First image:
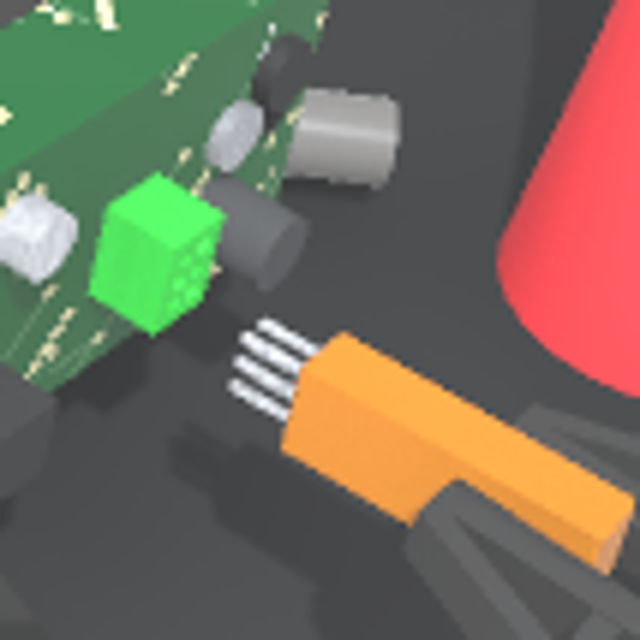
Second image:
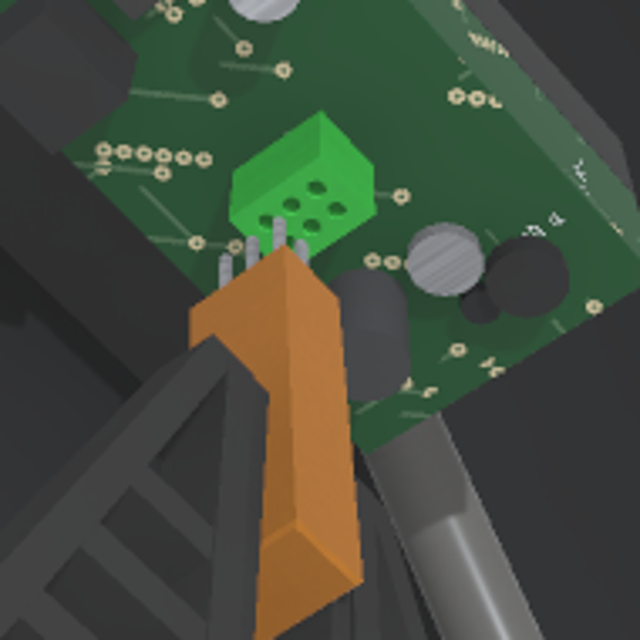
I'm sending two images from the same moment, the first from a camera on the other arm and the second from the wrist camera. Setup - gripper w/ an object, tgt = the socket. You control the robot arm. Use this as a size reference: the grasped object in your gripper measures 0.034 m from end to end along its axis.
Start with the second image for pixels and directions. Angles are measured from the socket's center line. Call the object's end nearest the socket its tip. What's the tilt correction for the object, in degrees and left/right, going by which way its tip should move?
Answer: 3° right
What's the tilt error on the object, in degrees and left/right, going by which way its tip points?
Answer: 3° left
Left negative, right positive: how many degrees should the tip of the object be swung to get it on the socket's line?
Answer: 3°
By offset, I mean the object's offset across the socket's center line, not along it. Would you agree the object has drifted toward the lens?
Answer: Yes
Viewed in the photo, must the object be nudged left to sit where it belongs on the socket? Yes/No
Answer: No
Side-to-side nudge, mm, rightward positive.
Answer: 2.8 mm
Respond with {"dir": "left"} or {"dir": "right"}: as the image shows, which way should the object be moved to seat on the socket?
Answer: {"dir": "right"}
